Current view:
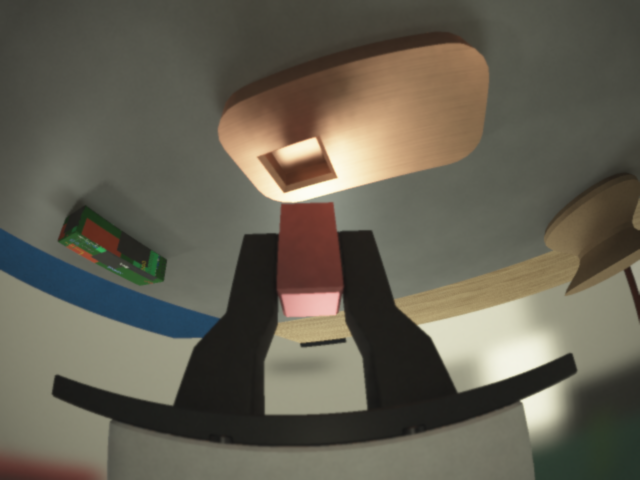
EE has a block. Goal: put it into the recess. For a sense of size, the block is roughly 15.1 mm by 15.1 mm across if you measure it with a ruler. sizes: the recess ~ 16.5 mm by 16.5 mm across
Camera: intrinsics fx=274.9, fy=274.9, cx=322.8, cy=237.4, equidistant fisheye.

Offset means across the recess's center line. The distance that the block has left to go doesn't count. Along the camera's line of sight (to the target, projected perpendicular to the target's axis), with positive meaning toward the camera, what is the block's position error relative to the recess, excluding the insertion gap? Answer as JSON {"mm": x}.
{"mm": -8}

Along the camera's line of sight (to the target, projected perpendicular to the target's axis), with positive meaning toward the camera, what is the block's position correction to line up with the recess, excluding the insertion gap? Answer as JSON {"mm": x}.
{"mm": 8}

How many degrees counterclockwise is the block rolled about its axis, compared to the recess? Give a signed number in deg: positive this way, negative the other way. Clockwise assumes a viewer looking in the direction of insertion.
-20

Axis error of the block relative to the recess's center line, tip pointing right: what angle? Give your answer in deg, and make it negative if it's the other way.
+2

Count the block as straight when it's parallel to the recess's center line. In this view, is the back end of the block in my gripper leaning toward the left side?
Yes

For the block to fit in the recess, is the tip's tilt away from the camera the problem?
Yes

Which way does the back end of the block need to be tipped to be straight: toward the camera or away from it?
The back end needs to be tipped away from the camera.

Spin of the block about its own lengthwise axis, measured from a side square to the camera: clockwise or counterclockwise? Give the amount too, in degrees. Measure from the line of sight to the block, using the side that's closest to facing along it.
0 degrees
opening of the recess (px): (299, 167)
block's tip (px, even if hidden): (307, 218)
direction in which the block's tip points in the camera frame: [-0.06, -0.78, 0.63]
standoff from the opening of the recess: 14 mm
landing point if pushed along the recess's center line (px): (305, 184)
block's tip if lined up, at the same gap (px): (301, 202)
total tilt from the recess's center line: 10 degrees
